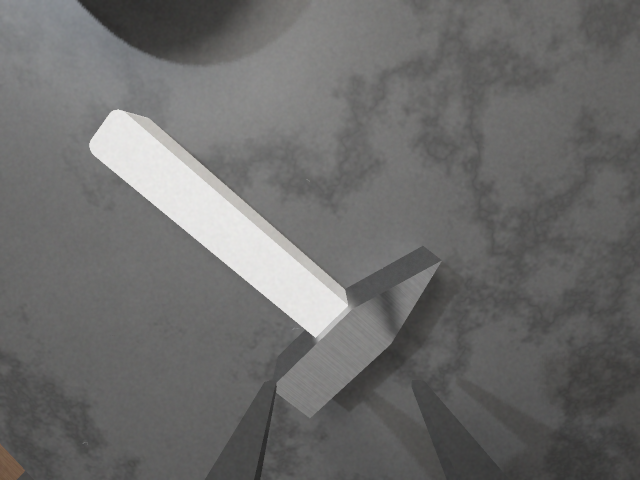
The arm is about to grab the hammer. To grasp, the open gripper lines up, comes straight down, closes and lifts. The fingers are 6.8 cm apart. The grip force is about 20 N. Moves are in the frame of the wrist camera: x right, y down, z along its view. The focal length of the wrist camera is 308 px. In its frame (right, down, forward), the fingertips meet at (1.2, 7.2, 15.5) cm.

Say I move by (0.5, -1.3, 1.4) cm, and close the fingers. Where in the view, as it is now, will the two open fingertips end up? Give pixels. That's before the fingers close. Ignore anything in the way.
(289, 347) and (412, 346)

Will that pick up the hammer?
No

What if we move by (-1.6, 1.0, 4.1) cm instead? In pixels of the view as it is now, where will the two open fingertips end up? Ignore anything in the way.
(260, 369) and (366, 368)

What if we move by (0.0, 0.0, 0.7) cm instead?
(278, 377) and (407, 376)
